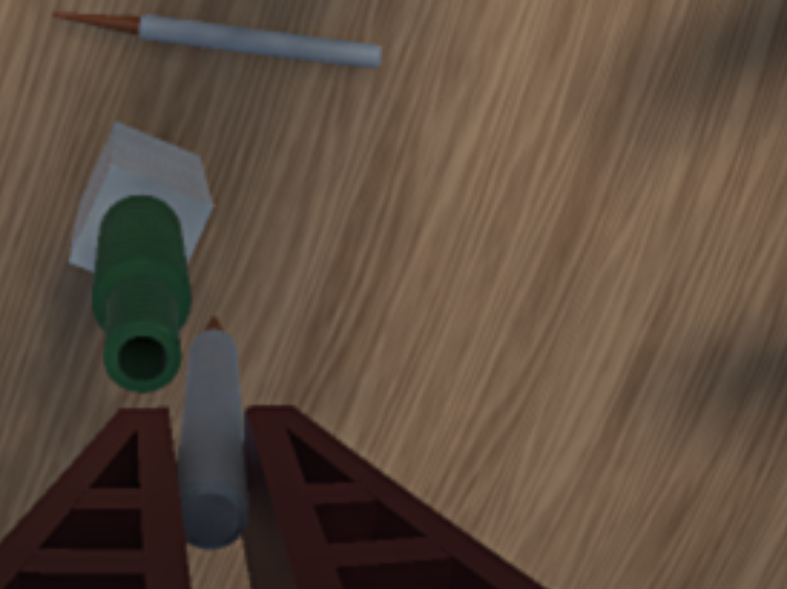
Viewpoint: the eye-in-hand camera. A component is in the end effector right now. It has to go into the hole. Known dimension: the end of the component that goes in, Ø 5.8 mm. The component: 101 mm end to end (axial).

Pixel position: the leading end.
(214, 318)

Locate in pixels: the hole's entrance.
(142, 358)

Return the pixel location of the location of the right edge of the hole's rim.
(167, 356)

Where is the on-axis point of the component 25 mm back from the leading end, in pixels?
(213, 348)

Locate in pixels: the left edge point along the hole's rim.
(117, 360)

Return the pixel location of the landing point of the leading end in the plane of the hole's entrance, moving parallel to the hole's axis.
(212, 308)

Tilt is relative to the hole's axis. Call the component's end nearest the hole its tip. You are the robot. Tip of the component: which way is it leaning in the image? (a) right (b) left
a

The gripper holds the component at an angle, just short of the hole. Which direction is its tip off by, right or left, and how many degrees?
Right, 3 degrees

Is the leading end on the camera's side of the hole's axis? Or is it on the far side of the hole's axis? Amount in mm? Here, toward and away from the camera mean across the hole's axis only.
9 mm to the camera's side

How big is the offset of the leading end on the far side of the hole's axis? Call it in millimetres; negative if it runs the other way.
-9

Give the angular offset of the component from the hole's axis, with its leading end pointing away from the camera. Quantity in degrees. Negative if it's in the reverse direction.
+9

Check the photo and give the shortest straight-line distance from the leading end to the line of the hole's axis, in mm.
16

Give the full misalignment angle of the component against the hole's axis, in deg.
10
